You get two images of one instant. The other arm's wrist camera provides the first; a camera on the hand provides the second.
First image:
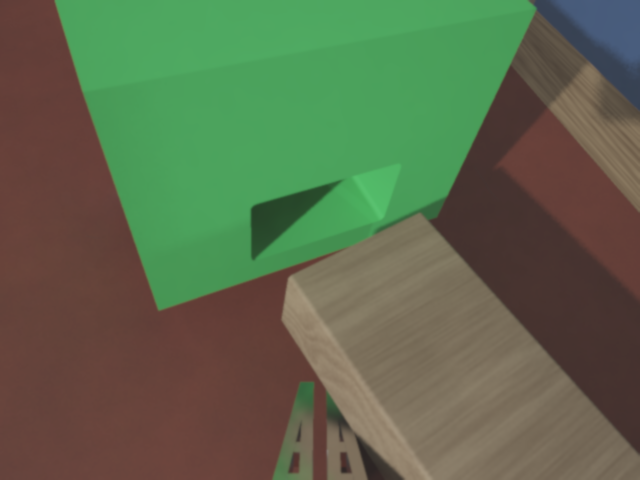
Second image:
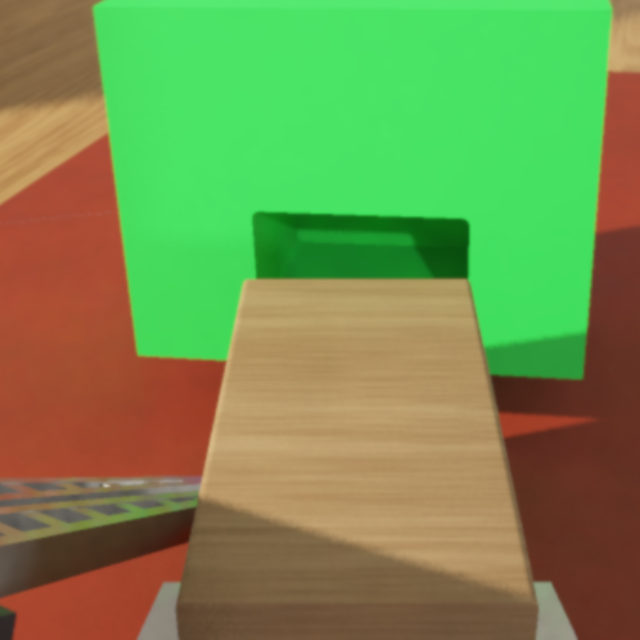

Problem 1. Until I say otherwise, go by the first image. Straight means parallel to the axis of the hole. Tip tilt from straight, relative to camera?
4° toward the camera.

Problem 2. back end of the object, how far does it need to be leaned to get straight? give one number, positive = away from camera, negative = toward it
-4°

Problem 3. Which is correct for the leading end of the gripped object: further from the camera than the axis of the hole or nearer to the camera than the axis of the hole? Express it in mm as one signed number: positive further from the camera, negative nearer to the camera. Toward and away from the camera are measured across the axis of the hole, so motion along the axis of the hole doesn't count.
6

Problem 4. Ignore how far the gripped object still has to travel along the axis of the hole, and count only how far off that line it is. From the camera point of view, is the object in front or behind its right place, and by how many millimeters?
Behind, 6 mm

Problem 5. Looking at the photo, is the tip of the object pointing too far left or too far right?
It's pointing too far left.

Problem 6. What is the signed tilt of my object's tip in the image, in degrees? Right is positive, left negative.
-7°

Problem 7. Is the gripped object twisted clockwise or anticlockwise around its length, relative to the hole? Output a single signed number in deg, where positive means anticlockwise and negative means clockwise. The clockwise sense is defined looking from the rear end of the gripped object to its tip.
-1

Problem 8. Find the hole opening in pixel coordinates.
(325, 213)

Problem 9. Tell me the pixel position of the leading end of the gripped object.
(351, 266)

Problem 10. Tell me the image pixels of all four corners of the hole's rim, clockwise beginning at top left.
(250, 205), (402, 162), (383, 219), (251, 261)

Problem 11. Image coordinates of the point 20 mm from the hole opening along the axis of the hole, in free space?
(356, 267)

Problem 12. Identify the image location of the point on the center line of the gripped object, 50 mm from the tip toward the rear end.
(468, 419)

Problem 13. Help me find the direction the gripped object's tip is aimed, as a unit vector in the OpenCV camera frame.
[-0.55, -0.72, 0.42]

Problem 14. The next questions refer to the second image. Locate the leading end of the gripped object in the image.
(357, 335)

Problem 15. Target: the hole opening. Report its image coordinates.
(360, 272)

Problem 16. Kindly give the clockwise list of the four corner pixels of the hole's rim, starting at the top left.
(251, 210), (470, 218), (467, 332), (259, 322)

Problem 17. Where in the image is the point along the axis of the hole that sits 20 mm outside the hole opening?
(346, 315)

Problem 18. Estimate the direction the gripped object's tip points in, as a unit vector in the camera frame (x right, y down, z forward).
[0.00, -0.45, 0.89]

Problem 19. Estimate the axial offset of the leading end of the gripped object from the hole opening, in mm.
16 mm

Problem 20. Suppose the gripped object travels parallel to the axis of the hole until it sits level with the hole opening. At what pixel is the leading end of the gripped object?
(367, 299)

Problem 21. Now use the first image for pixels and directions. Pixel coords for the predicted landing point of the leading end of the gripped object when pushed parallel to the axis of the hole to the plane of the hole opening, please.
(327, 224)
